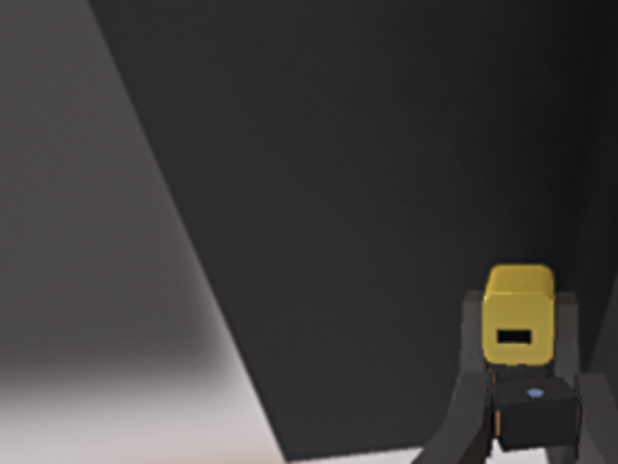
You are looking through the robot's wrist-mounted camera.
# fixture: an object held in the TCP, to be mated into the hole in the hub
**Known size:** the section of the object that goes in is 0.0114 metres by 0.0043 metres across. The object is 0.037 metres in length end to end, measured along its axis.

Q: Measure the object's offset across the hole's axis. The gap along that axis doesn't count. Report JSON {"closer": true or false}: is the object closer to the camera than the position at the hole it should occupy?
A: {"closer": false}
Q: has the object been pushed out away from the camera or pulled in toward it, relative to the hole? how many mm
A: pushed out away from the camera, 1.6 mm
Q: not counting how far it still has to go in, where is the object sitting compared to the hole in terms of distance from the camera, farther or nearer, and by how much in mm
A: farther, 1.6 mm
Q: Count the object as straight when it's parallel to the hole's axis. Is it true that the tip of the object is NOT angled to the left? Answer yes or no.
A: no
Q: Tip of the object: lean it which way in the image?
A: Right
